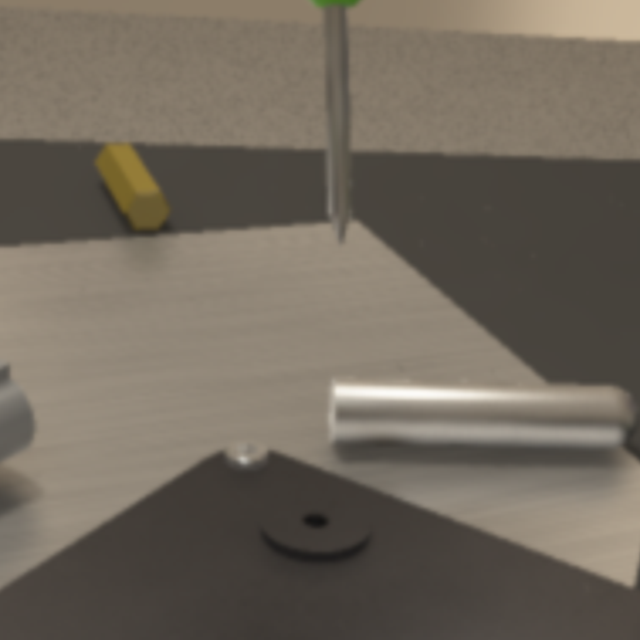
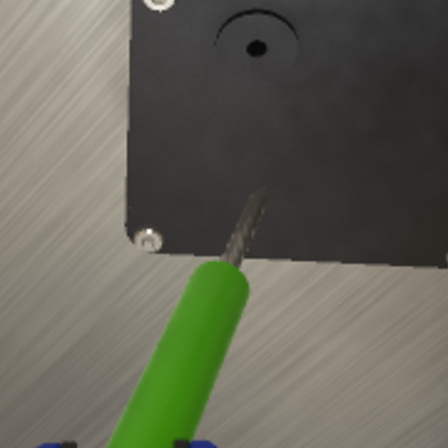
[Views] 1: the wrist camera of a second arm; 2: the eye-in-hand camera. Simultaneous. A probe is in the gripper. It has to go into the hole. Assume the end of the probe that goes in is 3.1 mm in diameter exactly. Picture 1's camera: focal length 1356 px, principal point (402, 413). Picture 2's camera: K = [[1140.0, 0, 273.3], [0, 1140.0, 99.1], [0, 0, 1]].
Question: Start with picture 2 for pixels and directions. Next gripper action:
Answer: Tilt the probe's rear end 12° right and 14° away from the camera, pivoting on its tip. Shift the probe 0.5 mm left. Then push it straight in.

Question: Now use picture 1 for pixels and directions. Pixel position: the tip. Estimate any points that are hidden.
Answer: (340, 244)

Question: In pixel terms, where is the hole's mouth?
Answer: (316, 520)

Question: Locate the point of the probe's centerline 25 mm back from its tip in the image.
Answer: (336, 50)

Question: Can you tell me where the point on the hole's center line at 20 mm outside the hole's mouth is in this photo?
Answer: (325, 400)

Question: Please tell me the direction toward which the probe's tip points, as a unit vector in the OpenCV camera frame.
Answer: [0.01, 0.98, 0.18]

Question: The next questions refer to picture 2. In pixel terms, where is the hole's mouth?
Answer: (256, 49)

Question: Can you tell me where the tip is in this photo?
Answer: (263, 188)

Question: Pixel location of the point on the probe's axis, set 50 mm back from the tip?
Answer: (188, 357)

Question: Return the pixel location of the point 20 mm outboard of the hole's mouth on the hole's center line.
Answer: (258, 107)

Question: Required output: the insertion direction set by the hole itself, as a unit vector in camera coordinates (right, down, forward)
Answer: [-0.03, -0.58, 0.81]

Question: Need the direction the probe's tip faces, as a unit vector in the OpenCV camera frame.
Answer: [0.19, -0.37, 0.91]

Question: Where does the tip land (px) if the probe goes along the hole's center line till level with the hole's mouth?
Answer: (259, 48)

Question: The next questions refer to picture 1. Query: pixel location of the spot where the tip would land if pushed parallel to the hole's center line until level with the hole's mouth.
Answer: (319, 520)
